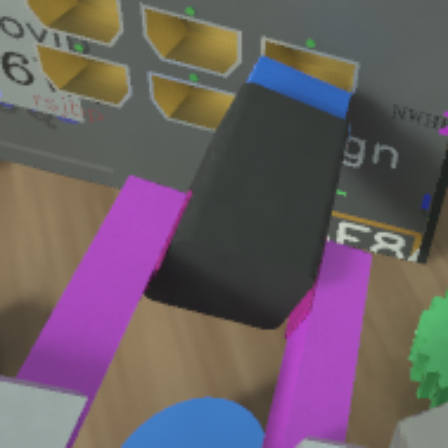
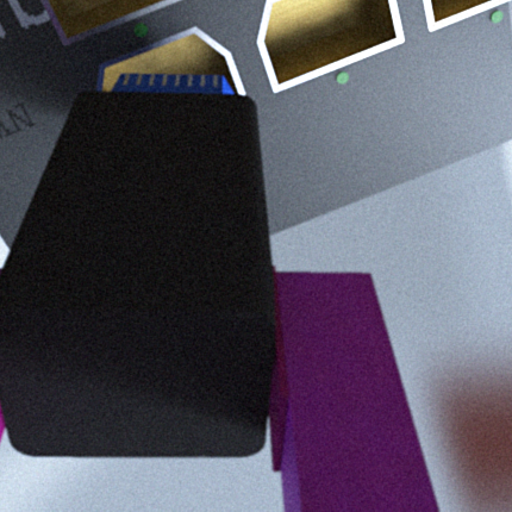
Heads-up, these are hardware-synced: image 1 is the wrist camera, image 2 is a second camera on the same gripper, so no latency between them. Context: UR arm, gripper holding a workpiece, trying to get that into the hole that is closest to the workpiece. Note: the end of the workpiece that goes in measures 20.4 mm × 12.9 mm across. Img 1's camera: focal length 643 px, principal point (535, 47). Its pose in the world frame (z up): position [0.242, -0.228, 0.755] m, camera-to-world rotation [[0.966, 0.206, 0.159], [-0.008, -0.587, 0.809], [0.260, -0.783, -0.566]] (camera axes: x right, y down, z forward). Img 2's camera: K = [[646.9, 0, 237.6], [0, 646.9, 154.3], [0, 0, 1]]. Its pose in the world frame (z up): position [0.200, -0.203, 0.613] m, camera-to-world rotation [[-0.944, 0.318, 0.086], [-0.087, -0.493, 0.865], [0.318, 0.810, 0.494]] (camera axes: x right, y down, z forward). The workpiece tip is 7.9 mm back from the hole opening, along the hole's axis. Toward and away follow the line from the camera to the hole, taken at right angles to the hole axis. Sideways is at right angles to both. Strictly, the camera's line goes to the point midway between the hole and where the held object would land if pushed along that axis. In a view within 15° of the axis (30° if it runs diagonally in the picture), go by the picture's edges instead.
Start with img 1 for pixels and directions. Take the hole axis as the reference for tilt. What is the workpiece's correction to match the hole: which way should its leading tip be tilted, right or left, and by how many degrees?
Right, 9 degrees
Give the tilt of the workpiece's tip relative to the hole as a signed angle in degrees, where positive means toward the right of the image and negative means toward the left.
-9°
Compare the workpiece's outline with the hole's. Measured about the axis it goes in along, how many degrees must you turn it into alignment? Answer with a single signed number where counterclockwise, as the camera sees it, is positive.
+20 degrees
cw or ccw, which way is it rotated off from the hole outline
cw
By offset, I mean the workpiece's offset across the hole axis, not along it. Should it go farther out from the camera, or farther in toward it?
Farther out from the camera, 0.9 mm.
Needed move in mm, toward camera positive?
-0.9 mm
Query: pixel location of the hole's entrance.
(308, 74)
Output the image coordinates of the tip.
(295, 92)
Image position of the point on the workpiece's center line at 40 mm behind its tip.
(245, 243)
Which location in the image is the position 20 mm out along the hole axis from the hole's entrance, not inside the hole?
(272, 132)
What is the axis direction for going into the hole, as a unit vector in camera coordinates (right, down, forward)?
[0.09, -0.56, 0.82]
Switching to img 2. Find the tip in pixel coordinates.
(173, 113)
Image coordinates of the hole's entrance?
(166, 88)
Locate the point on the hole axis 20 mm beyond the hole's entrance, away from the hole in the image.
(179, 145)
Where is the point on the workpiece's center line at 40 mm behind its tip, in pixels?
(145, 312)
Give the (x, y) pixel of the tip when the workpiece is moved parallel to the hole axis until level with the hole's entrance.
(168, 93)
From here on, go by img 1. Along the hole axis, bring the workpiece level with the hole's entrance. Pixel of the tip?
(309, 71)
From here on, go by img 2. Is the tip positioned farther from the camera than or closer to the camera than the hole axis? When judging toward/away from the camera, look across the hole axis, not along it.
farther
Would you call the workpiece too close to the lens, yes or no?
No
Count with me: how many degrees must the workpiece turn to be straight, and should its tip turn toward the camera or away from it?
2 degrees, away from the camera.
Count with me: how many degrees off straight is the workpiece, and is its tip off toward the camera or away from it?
2 degrees, toward the camera.
